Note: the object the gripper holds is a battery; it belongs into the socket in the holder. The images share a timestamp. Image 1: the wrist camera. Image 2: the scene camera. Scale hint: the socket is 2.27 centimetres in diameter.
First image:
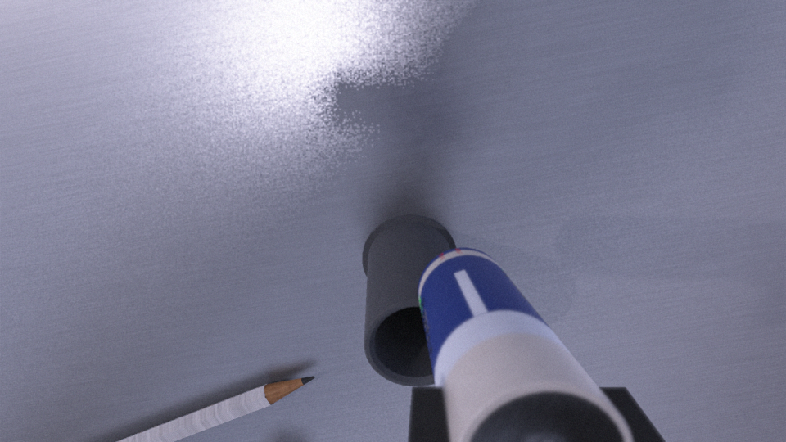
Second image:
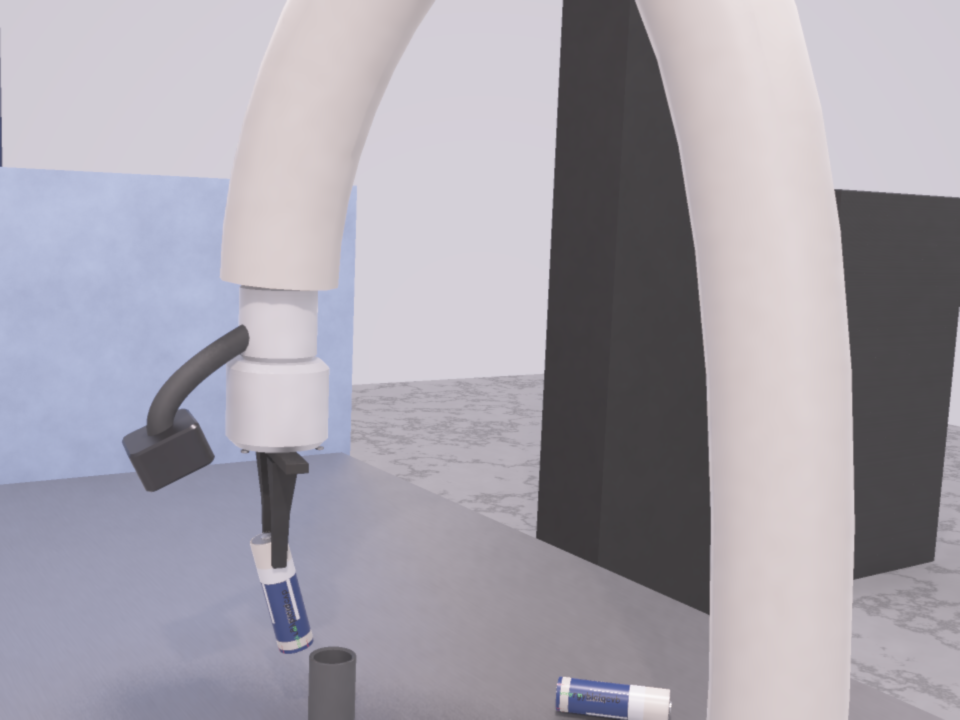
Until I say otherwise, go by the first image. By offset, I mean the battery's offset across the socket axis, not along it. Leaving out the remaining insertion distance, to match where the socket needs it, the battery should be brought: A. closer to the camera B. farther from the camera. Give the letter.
B

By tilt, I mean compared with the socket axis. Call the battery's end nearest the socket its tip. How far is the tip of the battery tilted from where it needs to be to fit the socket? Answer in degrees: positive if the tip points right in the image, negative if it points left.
-2°

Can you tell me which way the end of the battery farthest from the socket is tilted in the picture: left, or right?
Right

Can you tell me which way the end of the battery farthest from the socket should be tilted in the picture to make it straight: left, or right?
Left

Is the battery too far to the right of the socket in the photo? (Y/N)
Y

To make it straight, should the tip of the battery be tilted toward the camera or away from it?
The tip should be tilted 15° toward the camera.
